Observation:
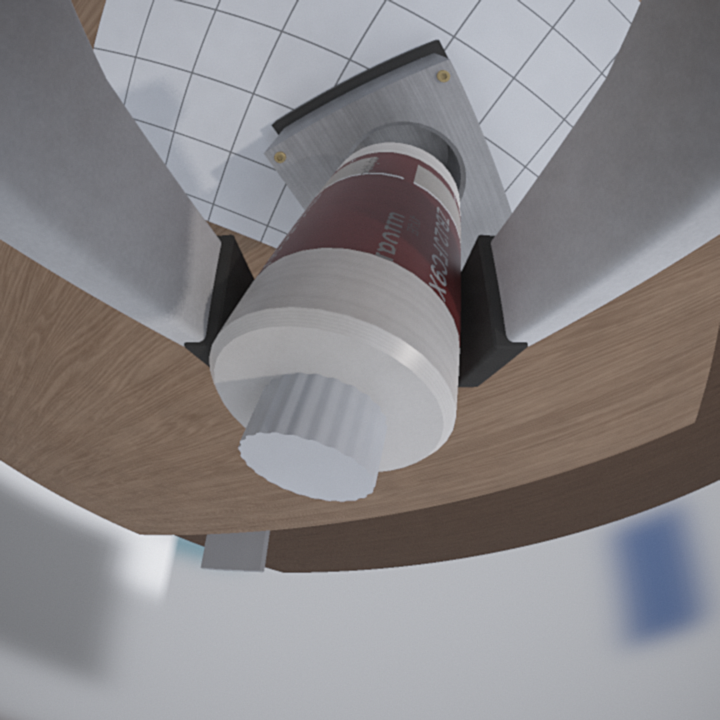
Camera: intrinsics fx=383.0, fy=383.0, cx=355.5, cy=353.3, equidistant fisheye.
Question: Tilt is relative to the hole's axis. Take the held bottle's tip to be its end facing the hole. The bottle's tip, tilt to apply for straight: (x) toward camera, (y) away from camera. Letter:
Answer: x
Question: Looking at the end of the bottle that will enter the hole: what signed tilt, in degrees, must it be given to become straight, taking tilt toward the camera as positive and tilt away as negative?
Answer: 3°
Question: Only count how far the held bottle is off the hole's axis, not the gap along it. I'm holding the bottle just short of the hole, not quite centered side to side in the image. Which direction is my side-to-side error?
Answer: Leftward.
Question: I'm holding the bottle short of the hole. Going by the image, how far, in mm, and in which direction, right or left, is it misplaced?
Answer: 5 mm, left
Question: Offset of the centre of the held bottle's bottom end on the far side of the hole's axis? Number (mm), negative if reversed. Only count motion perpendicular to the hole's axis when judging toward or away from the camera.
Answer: -3
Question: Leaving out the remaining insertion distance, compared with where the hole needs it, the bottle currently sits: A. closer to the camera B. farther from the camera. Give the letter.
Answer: A
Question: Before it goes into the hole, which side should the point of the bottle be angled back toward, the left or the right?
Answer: It should be angled back toward the left.
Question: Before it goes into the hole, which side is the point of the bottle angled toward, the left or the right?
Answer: It's angled toward the right.
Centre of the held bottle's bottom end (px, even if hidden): x=394, y=203
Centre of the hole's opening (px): x=404, y=181
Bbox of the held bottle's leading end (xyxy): [336, 146, 454, 253]
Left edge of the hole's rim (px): x=346, y=188
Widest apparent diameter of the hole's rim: 116 px
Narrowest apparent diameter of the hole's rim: 104 px
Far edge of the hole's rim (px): x=409, y=230
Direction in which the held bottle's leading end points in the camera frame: [0.21, -0.71, 0.67]
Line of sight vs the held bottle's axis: 25°
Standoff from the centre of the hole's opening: 29 mm
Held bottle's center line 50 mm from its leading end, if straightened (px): x=400, y=282
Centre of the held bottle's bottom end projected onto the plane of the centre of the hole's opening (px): x=391, y=175
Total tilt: 10°
